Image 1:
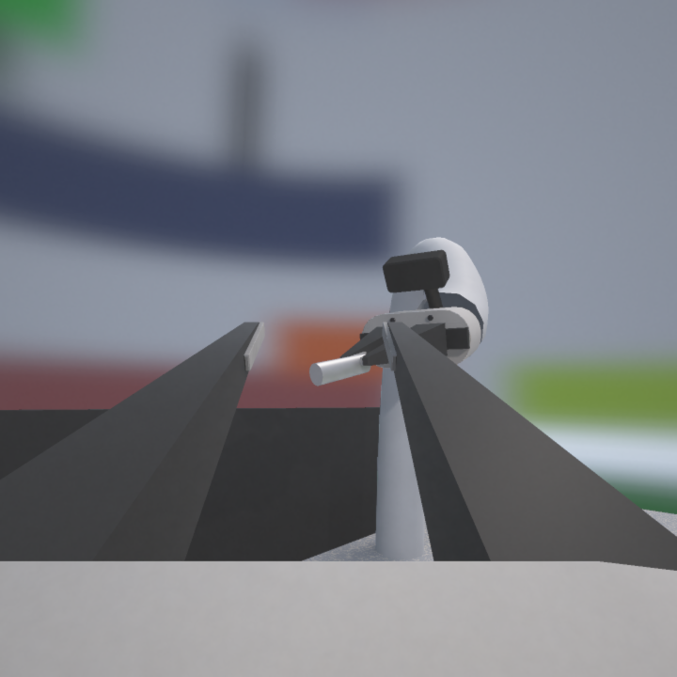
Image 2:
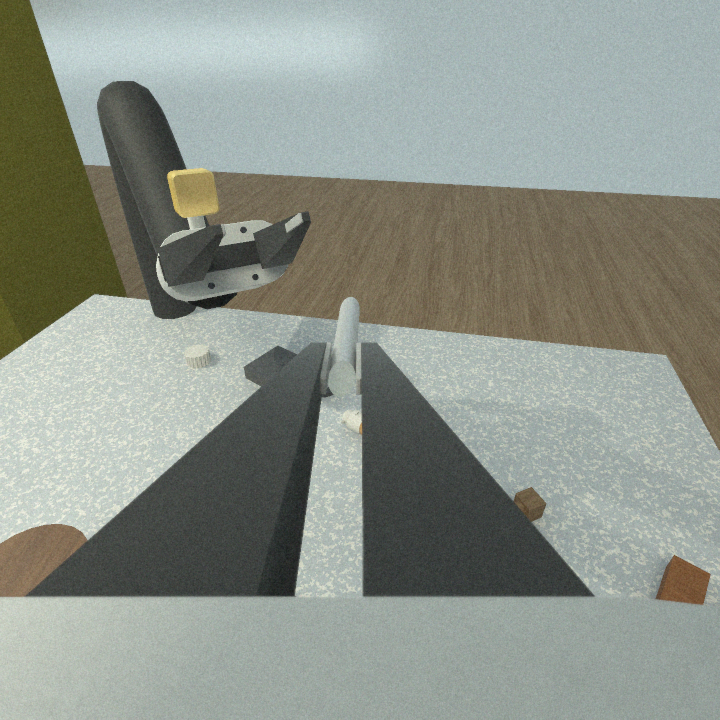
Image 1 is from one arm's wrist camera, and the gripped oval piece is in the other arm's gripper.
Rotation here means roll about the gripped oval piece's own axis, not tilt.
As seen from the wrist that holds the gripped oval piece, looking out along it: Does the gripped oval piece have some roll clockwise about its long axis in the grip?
yes
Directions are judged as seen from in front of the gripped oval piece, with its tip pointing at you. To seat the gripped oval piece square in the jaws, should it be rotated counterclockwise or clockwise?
clockwise
